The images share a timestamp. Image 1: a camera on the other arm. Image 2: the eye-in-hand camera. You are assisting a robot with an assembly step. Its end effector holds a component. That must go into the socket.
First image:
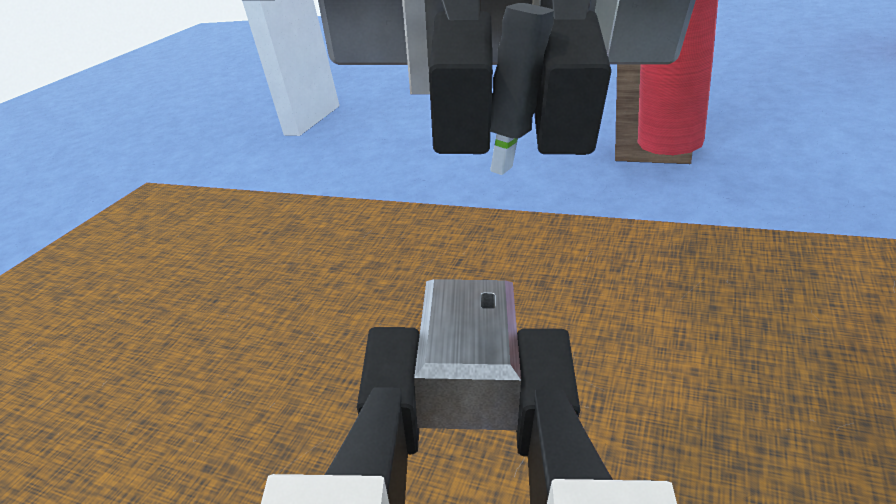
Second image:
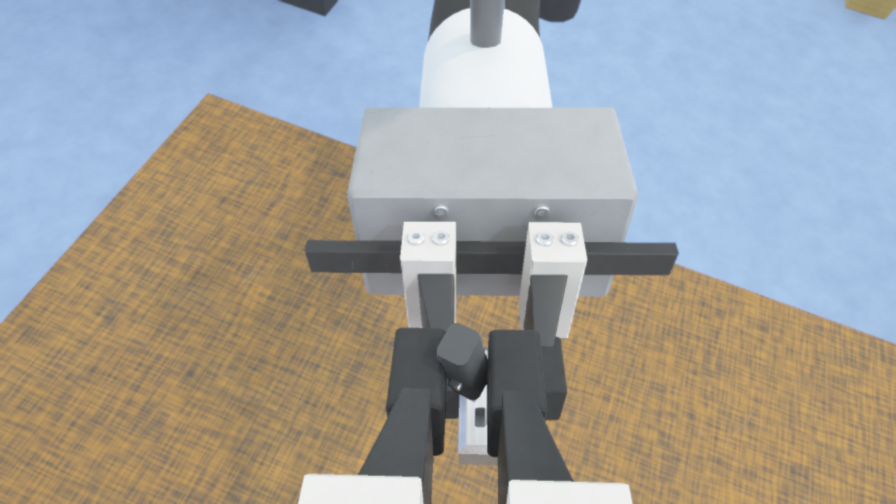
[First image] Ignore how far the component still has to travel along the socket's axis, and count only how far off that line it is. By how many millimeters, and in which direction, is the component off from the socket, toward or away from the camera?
2 mm away from the camera
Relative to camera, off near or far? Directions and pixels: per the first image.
Far
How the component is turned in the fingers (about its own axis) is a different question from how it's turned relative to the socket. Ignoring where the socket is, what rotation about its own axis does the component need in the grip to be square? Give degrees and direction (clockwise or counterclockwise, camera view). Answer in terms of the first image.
27° counterclockwise
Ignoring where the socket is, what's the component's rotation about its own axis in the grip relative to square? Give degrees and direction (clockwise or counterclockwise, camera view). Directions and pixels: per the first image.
27° clockwise
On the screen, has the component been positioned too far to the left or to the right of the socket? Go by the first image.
It has been positioned too far to the right.
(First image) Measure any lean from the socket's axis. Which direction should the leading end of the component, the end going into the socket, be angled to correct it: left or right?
right
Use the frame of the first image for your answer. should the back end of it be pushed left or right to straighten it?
left
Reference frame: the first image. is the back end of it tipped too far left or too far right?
right
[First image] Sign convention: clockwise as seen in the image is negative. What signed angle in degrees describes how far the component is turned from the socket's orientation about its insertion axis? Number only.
-27
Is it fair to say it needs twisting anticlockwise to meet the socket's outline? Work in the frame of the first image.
Yes
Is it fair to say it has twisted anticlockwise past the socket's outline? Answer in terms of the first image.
No
